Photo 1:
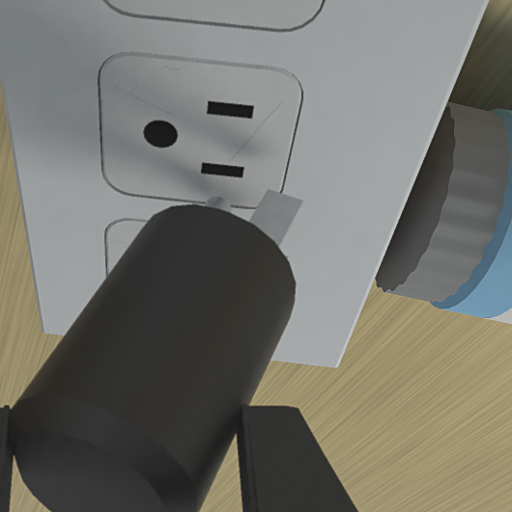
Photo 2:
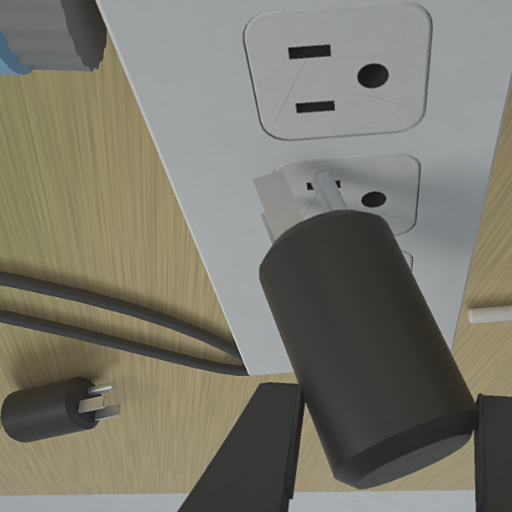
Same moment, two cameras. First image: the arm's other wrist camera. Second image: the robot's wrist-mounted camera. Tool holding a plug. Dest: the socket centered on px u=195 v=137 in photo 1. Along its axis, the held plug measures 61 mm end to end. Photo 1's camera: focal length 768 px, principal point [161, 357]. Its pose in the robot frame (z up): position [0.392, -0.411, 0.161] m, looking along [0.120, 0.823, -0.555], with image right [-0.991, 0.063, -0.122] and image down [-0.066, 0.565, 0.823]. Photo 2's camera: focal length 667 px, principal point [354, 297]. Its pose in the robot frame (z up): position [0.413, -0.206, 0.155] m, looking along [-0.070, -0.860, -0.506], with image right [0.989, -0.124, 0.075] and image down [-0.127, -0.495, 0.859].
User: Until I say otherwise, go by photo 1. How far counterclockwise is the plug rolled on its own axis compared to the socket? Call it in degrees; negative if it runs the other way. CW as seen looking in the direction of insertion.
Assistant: 0
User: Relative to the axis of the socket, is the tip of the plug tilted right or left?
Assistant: right
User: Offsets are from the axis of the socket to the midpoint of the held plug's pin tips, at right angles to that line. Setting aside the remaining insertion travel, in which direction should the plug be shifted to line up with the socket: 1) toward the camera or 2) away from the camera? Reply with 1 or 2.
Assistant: 1
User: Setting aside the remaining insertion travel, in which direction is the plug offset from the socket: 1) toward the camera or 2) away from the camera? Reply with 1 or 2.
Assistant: 2
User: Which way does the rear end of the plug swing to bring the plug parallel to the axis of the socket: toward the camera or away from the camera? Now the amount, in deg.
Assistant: 7 deg away
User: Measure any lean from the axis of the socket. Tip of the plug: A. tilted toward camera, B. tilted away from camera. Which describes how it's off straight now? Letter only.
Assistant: B
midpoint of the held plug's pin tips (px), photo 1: [250, 216]
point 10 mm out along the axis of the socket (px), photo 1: [189, 179]
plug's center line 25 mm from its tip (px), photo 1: [196, 308]
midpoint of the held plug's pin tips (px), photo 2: [294, 185]
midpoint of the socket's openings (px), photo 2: [348, 201]
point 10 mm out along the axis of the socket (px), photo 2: [351, 237]
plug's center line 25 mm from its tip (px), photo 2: [337, 286]
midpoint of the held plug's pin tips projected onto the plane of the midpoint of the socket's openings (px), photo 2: [293, 169]
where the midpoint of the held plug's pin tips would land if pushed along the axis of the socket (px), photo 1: [252, 198]
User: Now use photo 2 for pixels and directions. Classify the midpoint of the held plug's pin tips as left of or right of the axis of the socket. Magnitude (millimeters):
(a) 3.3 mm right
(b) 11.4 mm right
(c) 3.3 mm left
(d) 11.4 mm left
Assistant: d
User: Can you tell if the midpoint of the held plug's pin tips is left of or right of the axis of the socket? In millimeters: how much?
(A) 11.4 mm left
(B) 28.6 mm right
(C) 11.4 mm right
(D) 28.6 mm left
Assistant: A
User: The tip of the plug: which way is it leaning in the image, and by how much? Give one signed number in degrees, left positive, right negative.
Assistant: 18°
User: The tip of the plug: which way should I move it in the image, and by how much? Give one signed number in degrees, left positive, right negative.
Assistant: -18°
